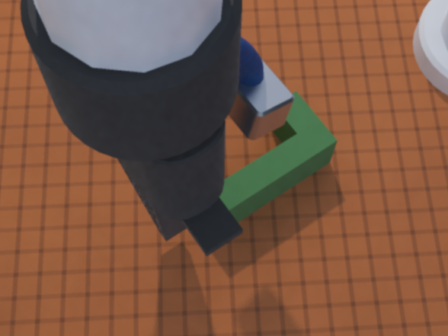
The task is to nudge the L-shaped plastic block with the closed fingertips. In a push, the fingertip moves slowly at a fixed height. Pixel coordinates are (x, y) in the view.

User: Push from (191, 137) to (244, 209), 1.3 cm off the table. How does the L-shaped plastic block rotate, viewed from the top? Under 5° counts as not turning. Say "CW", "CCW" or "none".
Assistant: CCW
